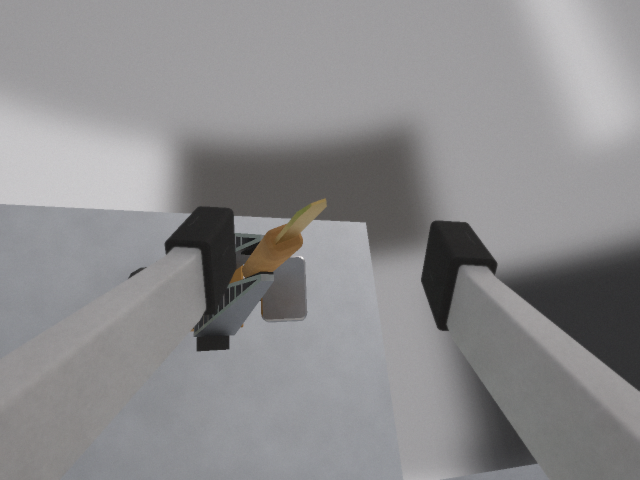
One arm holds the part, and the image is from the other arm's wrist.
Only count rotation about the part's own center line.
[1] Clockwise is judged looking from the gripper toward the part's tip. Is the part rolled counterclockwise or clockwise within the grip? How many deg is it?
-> 23 deg clockwise
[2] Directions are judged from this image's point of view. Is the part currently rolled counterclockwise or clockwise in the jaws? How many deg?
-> 23 deg counterclockwise
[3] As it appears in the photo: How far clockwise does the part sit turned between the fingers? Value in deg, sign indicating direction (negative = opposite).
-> -23
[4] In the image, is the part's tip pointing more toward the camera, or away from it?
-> Toward
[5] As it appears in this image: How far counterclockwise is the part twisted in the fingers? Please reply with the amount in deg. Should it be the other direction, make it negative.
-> 23
